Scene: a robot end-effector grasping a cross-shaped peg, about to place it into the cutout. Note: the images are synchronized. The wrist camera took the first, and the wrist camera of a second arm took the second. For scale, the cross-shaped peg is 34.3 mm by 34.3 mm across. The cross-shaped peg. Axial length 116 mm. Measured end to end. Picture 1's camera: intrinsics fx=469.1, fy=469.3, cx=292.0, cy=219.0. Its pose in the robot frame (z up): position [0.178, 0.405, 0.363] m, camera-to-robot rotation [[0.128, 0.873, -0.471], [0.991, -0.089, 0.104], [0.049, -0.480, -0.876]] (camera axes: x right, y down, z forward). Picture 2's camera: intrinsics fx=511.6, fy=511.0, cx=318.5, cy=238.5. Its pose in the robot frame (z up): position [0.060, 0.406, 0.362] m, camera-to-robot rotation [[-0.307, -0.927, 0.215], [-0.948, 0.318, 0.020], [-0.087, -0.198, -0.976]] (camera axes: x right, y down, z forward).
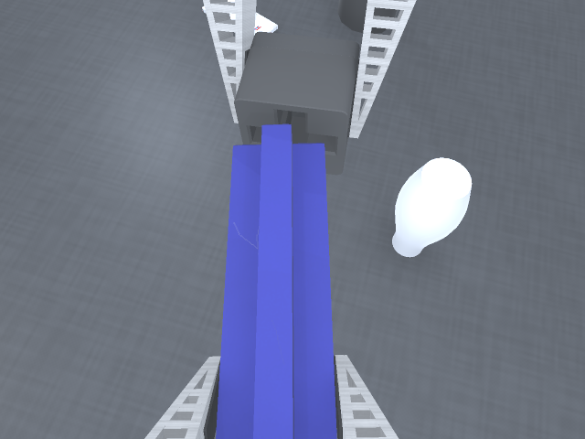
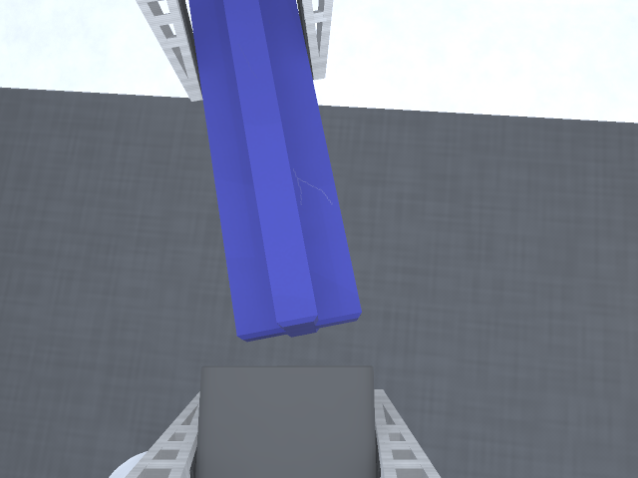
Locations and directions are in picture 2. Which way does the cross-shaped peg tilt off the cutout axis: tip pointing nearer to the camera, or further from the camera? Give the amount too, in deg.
2° nearer
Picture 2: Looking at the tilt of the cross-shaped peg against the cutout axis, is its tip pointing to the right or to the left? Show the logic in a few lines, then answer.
Tip at [301, 330]
50 mm back along its center line: [272, 167]
If it were straight, that would be at [302, 163]
The difference has a component of 30.1 px to the left
At about 3.29 px/mm, that's 30.1 / 3.29 = 9.1 mm
Its rear end leans asin(9.1 / 50) = 10° that way, so its tip points to the right
So: Right
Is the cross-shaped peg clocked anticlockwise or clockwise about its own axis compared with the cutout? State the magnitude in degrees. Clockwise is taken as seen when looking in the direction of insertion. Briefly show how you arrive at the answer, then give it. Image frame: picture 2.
Across its tip, its midline runs from [245, 340] to [357, 319]
Matched to the cutout, that would run from [244, 340] to [357, 319]
So it's rolled about 0°
So: 0°
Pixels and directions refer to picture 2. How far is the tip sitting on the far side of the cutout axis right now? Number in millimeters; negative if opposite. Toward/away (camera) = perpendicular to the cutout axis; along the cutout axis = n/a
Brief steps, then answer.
Picture 2: tip at [301, 330], cutout at [291, 366]
Picture 1: tip at [279, 149], cutout at [292, 140]
Let g be the gap along the axis, d the offset away from picture 2's camera, and s the offset to the right in picture 2
s ≈ 2.6 mm
In picture 2 it looks 9.8 mm out along the axis: 1.0 g = 9.8
In picture 1 it looks 4.4 mm out along the axis: 0.82 g + 0.56 d + 0.13 s = 4.4
Solving: g = 9.8 mm, d = -7.1 mm
So: -7.1
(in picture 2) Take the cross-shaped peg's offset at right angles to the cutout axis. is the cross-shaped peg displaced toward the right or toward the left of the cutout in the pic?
toward the right
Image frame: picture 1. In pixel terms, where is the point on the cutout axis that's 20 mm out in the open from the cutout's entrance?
[283, 182]
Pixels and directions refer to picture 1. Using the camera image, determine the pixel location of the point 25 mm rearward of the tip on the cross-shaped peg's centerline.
[279, 207]
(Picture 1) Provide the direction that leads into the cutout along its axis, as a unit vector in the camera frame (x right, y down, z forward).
[0.18, -0.88, 0.44]
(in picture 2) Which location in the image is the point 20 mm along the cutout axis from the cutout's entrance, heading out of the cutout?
[292, 296]
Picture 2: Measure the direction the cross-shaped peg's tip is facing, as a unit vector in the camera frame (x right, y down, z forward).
[0.19, 0.95, -0.26]
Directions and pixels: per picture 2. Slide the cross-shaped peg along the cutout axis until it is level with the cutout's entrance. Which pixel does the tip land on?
[301, 365]
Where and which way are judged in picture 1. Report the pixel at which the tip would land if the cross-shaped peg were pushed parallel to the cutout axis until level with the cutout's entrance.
[284, 129]
